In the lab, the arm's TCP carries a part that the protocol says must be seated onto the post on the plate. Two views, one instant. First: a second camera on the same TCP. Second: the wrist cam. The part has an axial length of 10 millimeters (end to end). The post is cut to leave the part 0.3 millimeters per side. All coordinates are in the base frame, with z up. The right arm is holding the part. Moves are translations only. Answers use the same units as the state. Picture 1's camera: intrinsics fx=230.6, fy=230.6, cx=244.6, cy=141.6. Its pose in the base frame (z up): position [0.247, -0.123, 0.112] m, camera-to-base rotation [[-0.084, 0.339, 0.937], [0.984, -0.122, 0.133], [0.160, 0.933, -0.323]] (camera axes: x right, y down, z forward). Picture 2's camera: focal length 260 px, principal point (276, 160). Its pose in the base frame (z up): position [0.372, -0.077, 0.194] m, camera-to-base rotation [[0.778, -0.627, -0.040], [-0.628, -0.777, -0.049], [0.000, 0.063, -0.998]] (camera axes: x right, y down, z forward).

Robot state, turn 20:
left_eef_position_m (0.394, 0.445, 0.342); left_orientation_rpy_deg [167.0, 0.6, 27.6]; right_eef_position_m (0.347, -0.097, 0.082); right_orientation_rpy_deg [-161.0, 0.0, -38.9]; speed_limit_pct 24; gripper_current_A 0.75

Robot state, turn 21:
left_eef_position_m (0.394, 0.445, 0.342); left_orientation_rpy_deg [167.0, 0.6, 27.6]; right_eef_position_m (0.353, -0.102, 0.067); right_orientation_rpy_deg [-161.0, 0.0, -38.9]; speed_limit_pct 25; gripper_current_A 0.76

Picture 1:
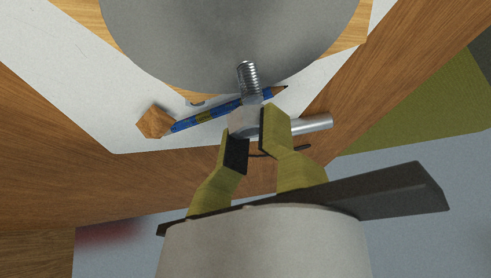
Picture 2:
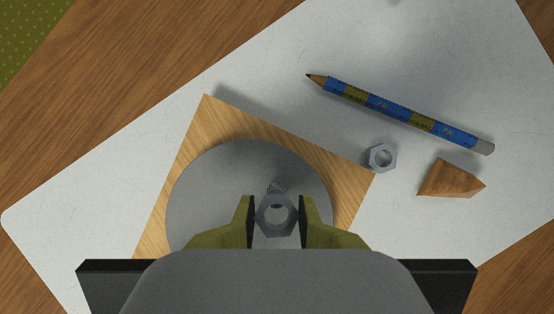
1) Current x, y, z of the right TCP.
(0.353, -0.102, 0.067)

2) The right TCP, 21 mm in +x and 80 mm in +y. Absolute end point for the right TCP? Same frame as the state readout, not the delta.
(0.374, -0.022, 0.067)

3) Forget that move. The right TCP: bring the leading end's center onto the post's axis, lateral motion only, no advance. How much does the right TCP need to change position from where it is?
(0.003, 0.004, 0.000)
